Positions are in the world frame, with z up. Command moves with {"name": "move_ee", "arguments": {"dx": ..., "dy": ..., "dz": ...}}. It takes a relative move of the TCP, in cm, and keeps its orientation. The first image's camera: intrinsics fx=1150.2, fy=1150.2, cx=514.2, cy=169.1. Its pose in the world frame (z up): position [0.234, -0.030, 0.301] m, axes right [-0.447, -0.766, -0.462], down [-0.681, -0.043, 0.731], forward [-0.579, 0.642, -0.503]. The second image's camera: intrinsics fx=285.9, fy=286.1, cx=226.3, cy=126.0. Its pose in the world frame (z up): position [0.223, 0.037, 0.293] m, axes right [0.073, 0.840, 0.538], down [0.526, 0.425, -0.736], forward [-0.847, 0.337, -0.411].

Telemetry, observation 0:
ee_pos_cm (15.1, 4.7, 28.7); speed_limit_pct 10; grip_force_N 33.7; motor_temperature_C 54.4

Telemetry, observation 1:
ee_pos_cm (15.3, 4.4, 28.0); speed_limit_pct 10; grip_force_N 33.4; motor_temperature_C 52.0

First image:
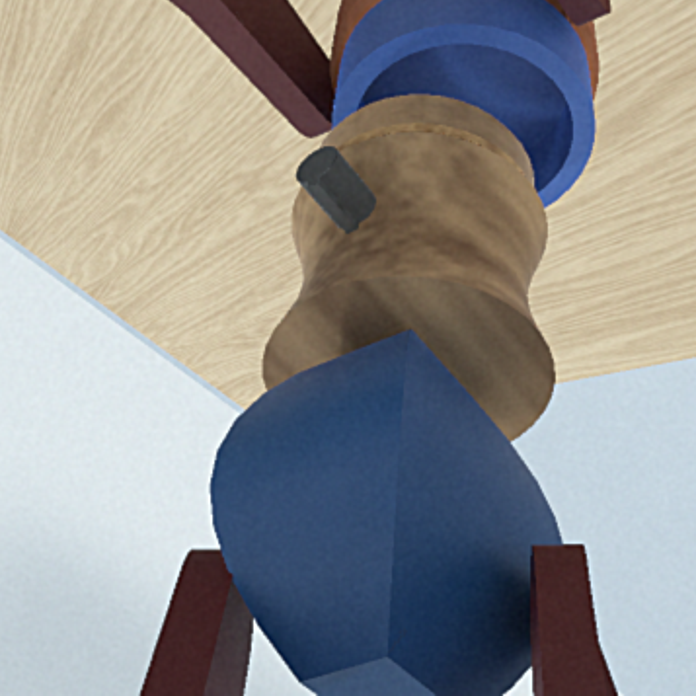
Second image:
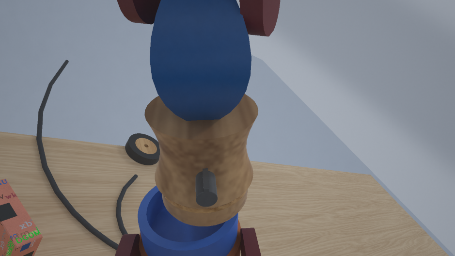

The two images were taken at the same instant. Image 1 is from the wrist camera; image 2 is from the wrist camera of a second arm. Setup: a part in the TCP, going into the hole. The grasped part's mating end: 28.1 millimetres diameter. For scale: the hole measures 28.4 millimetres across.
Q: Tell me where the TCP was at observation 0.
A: (15.1, 4.7, 28.7)
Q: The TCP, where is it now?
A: (15.3, 4.4, 28.0)
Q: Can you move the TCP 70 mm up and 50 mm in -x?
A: {"name": "move_ee", "arguments": {"dx": -5.0, "dy": 0.0, "dz": 7.0}}
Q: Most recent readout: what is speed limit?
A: 10%
